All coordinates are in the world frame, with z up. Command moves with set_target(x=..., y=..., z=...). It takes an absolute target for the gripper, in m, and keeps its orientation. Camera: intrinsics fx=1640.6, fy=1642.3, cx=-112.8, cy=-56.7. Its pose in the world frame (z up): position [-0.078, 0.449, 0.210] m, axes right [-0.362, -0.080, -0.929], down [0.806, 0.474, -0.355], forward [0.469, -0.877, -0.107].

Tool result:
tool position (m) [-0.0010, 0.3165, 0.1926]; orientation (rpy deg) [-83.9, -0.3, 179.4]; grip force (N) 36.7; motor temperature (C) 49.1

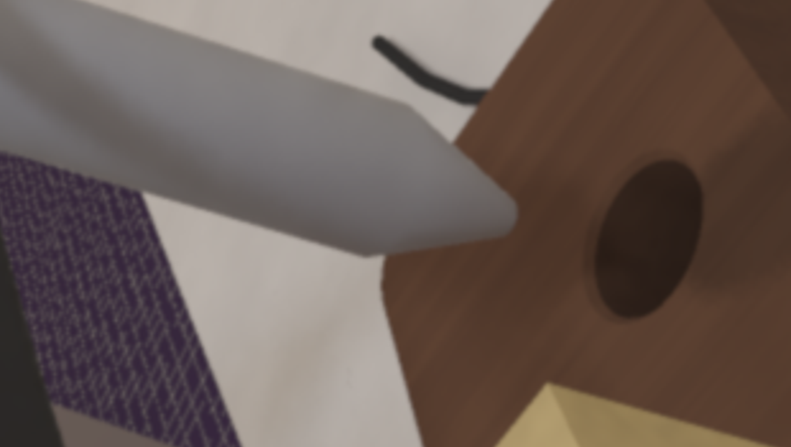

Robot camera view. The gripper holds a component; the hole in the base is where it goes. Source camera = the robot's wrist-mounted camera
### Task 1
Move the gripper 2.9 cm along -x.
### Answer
set_target(x=-0.0300, y=0.3165, z=0.1926)

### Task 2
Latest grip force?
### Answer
36.7 N
